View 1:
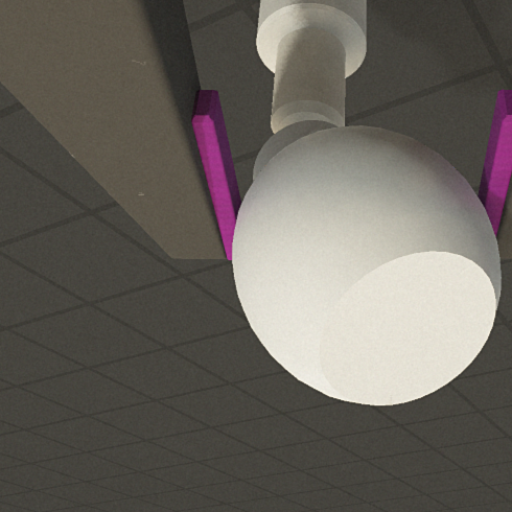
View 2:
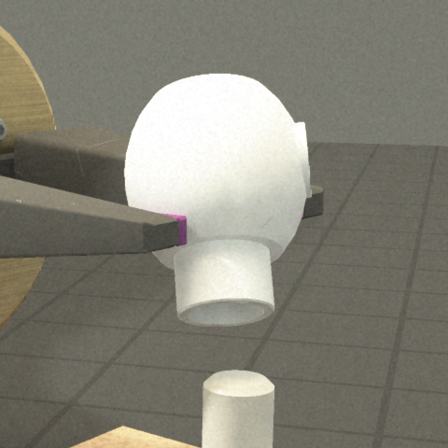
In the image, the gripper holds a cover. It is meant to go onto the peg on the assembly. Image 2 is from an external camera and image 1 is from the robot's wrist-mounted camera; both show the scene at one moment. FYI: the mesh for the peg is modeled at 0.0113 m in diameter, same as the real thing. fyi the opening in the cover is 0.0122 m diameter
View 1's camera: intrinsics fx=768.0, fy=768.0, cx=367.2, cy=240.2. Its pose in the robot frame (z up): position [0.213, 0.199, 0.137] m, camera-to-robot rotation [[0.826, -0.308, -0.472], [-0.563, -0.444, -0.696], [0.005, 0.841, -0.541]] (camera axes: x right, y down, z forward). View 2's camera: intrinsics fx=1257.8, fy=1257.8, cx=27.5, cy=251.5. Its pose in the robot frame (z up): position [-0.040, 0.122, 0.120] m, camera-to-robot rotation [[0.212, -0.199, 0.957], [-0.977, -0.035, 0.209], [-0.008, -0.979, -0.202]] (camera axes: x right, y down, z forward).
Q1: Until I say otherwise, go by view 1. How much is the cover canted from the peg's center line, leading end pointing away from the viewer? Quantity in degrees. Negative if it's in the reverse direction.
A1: 26
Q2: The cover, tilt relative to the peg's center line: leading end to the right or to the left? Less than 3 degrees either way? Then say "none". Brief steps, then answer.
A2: Leading end at (306, 170)
30 mm back along its center line: (382, 289)
If it were straight, that would be at (296, 367)
The difference has a component of 78.4 px to the right
At about 8.64 px/mm, that's 78.4 / 8.64 = 9.1 mm
Its rear end leans asin(9.1 / 30) = 18° that way, so its leading end points to the left
Answer: Left
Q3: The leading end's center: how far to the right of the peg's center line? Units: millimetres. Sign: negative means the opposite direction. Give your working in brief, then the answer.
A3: Leading end at (306, 170), peg at (307, 131)
Gap along the axis ≈ 9.9 mm
Pushed straight on, it lands at (308, 117)
Its miss has a component of 0.7 px to the right
Scale that way ≈ 6.68 px/mm
Offset = 0.7 / 6.68 = 0.1 mm
Answer: 0.1
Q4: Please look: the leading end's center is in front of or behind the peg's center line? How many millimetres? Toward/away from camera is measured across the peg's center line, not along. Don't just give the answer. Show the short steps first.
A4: View 1: leading end at (306, 170), peg at (307, 131)
View 2: leading end at (225, 314), peg at (238, 378)
Let g be the gap along the axis, d the offset away from view 1's camera, and s the offset to the right in view 1
s ≈ 0.1 mm
In view 1 it looks 5.4 mm out along the axis: 0.76 g + 0.65 d = 5.4
In view 2 it looks 10.2 mm out along the axis: 0.96 g - 0.2 d + 0.22 s = 10.2
Solving: g = 9.9 mm, d = -3.3 mm
Answer: 3.3 mm in front
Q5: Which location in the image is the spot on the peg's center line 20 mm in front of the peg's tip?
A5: (302, 242)
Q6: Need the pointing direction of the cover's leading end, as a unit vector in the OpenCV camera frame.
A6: [-0.35, -0.51, 0.79]
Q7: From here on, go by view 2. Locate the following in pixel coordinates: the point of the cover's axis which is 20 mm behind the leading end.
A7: (216, 198)
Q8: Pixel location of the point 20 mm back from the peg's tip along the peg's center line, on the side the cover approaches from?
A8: (242, 255)
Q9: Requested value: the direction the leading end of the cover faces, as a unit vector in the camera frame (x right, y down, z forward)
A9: [0.02, 0.94, -0.33]
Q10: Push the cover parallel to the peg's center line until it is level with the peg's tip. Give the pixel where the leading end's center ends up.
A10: (224, 373)
